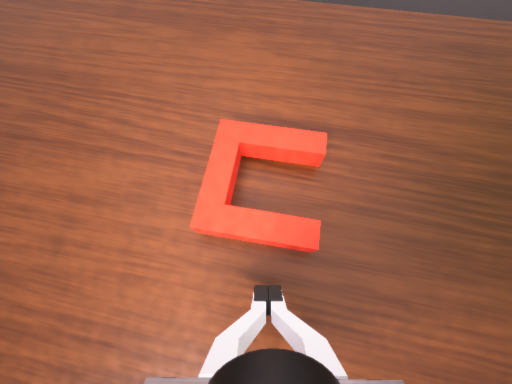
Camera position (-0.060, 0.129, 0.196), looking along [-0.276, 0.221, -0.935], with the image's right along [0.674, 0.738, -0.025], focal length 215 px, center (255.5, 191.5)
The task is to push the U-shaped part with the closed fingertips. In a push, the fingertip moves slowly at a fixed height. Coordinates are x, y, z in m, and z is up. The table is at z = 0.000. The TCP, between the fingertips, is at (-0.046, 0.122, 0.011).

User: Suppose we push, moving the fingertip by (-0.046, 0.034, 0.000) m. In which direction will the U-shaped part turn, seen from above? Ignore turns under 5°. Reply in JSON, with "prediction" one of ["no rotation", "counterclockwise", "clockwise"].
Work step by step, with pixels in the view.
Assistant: The push goes from (267, 292) to (259, 220).
In the view, it goes mostly up.
The center of mass is at (253, 180).
The push's line passes through the center of mass.
Pushing up, through the center of mass, slides it with almost no turn.
Answer: {"prediction": "no rotation"}

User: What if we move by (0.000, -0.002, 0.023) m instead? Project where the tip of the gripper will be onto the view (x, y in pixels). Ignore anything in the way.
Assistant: (266, 297)

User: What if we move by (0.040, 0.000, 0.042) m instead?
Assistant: (321, 359)
